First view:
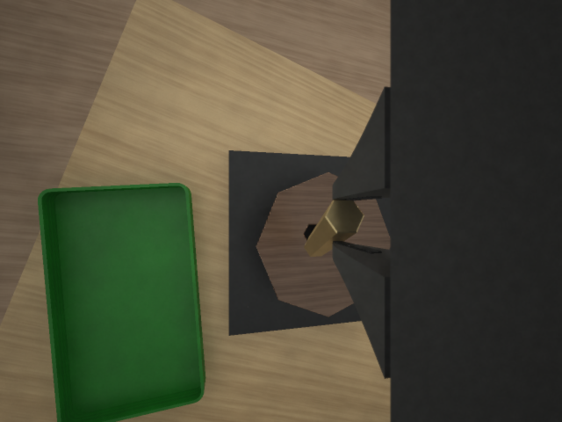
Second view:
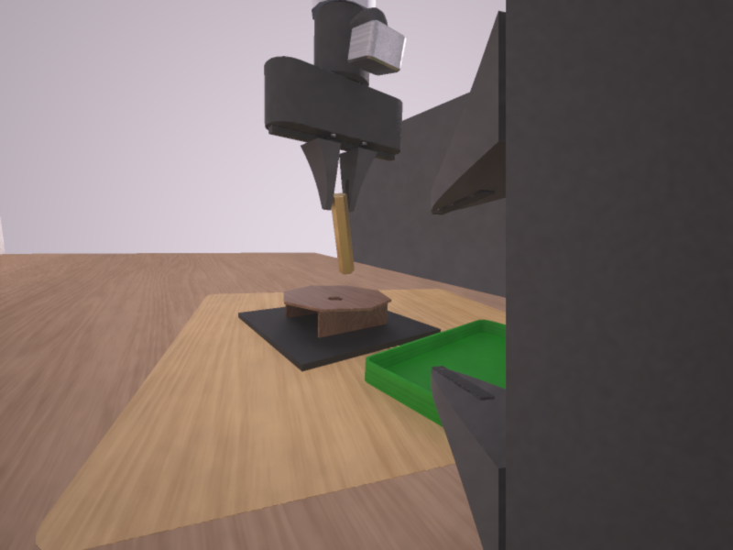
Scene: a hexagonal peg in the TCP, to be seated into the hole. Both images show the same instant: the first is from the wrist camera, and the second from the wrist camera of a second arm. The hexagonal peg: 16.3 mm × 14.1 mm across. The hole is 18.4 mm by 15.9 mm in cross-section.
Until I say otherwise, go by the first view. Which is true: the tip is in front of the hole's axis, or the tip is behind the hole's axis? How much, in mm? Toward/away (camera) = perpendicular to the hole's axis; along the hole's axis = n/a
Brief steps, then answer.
The first view: tip at (314, 246), hole at (314, 234)
The second view: tip at (346, 271), hole at (335, 298)
Let g be the gap along the axis, d the offset away from the first view's camera, and s the offset downward in the first view
s ≈ 9.3 mm
In the first view it looks 2.7 mm out along the axis: 0.36 g + 0.93 d - 0.06 s = 2.7
In the second view it looks 28.9 mm out along the axis: 0.97 g + 0.22 d + 0.06 s = 28.9
Solving: g = 31.2 mm, d = -8.6 mm
Answer: in front, 8.6 mm
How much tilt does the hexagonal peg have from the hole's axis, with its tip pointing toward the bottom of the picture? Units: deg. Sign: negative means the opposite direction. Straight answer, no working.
+13
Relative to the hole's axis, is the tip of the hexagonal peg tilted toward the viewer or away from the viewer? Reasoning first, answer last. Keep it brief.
Tip at (314, 246)
50 mm back along its center line: (329, 232)
If it were straight, that would be at (349, 260)
The difference has a component of 24.6 px toward the viewer
At about 1.76 px/mm, that's 24.6 / 1.76 = 14.0 mm
Its rear end leans asin(14.0 / 50) = 16° that way, so its tip points away from the viewer
Answer: away
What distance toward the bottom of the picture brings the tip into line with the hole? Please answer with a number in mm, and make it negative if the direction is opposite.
-9.3
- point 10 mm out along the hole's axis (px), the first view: (318, 235)
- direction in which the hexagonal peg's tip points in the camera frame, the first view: [-0.02, 0.30, 0.96]
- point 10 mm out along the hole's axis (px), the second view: (335, 289)
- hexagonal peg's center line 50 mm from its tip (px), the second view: (341, 226)
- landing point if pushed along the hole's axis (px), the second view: (345, 300)
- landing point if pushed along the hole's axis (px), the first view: (301, 241)
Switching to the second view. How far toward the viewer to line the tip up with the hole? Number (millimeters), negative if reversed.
-5.9
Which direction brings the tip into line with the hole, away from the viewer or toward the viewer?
away
